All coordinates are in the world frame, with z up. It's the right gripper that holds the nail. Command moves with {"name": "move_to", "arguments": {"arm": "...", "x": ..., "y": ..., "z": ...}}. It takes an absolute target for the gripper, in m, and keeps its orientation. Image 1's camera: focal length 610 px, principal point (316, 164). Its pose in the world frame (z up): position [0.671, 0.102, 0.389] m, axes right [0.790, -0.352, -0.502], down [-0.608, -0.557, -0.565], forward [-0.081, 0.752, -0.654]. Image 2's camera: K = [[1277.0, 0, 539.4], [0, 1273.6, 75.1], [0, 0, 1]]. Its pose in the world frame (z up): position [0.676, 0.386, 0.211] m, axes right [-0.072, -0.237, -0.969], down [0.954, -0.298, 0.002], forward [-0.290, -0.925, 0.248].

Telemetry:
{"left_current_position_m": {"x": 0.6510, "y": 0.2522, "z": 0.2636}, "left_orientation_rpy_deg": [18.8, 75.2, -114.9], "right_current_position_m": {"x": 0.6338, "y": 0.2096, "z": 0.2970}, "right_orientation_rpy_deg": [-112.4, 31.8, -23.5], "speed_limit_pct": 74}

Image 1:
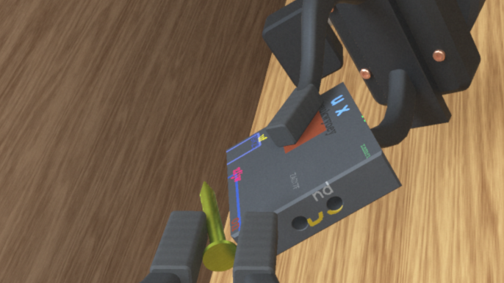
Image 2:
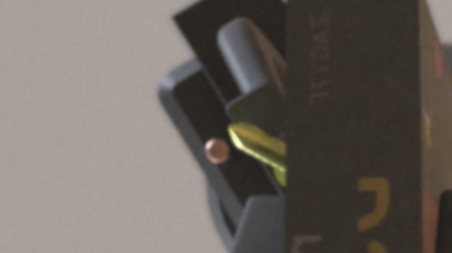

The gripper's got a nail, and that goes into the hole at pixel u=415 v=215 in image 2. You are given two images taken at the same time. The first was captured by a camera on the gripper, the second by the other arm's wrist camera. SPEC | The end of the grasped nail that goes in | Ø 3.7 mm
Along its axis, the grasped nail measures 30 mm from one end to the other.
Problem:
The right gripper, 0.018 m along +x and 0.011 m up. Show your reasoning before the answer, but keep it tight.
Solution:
Now at {"x": 0.6338, "y": 0.2096, "z": 0.2970}
Move by {"x": 0.0180, "y": 0.0000, "z": 0.0110}
x: 0.6338 + 0.0180 = 0.6518
y: 0.2096 + 0.0000 = 0.2096
z: 0.2970 + 0.0110 = 0.3080
=> {"name": "move_to", "arguments": {"arm": "right", "x": 0.6518, "y": 0.2096, "z": 0.3080}}
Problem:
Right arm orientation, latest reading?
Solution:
[-112.4, 31.8, -23.5]
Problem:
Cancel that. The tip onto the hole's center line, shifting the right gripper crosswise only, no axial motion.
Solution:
{"name": "move_to", "arguments": {"arm": "right", "x": 0.6445, "y": 0.2021, "z": 0.2706}}
